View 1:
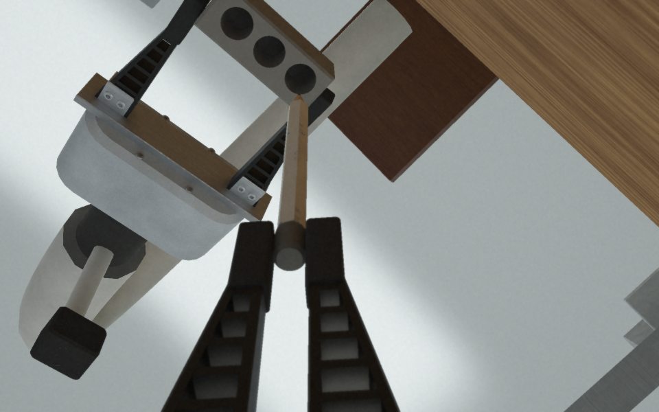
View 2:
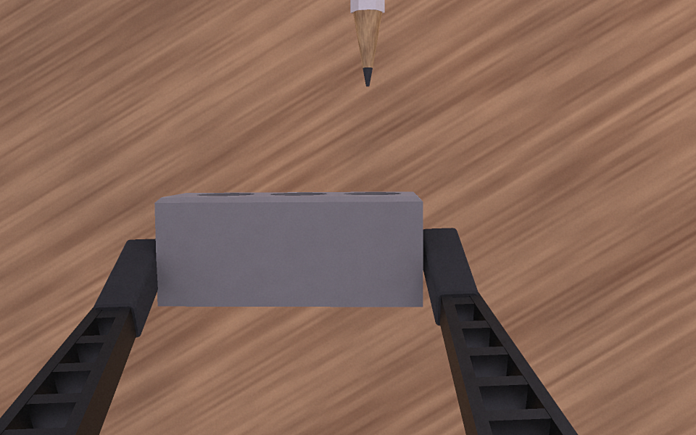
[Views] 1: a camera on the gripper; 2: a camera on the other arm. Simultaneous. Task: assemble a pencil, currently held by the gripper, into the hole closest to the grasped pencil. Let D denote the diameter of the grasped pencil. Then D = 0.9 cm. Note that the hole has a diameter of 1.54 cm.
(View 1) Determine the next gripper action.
It's lined up and straight, so slide it straight in.
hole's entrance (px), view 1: [300, 79]
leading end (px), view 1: [299, 94]
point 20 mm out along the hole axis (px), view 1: [299, 92]
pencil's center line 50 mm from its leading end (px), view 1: [296, 136]
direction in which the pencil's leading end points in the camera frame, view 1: [-0.02, -0.46, 0.89]
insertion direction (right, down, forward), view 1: [-0.01, -0.46, 0.89]
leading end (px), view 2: [367, 86]
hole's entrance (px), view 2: [372, 193]
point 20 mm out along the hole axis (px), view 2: [372, 118]
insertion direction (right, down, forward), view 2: [0.01, 1.00, 0.08]
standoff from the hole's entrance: 28.5 mm
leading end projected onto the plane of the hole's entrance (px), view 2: [368, 193]
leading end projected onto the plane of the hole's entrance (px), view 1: [300, 75]
